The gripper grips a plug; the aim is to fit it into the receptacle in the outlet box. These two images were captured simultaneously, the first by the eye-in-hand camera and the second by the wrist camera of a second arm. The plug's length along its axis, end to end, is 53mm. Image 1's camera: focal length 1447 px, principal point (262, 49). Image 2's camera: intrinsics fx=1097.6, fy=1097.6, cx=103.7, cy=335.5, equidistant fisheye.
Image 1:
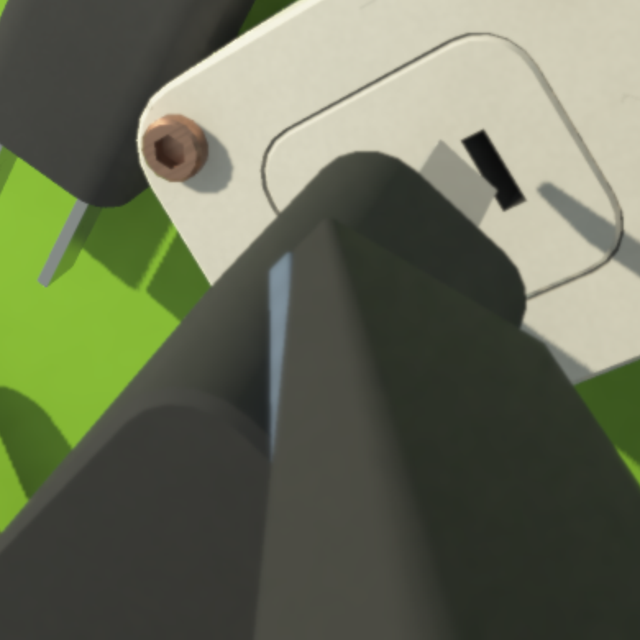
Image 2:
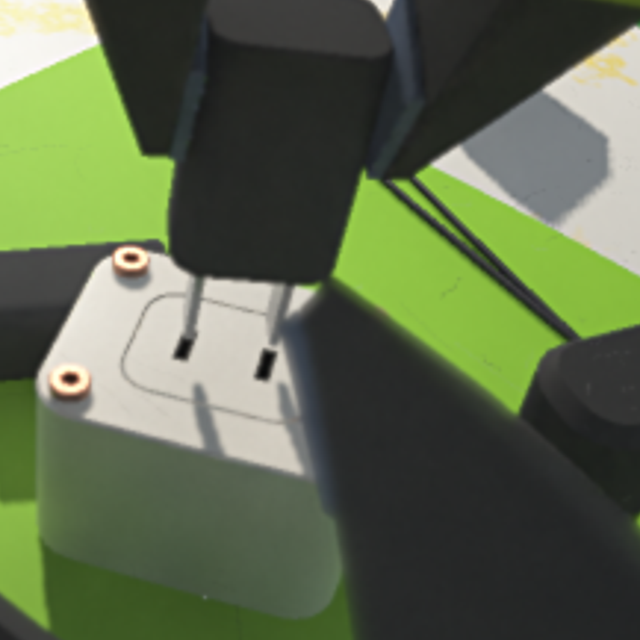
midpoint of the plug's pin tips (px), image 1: (415, 217)
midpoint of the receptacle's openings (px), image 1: (433, 199)
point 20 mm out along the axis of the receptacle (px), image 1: (358, 294)
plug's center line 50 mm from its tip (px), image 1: (197, 571)
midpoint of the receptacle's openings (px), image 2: (225, 354)
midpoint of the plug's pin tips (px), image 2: (229, 329)
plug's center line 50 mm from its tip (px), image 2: (292, 37)
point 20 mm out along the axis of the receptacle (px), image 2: (241, 251)
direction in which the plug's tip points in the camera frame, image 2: [-0.08, 0.70, 0.71]
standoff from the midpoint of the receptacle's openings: 4.9 mm
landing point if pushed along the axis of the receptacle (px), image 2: (226, 353)
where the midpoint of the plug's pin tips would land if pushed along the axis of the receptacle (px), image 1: (431, 196)

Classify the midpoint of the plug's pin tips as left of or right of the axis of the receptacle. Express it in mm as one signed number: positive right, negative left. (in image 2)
0.1

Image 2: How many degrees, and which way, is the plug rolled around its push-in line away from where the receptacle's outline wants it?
17° counterclockwise.

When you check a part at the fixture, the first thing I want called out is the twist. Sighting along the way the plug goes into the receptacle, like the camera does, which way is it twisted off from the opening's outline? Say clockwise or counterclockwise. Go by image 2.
counterclockwise

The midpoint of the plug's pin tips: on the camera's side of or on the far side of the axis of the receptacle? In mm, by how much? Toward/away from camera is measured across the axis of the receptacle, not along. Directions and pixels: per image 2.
far side, 0.3 mm

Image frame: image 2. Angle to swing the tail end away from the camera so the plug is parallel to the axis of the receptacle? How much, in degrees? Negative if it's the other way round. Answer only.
3

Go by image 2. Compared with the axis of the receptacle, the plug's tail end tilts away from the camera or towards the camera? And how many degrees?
towards, 3°
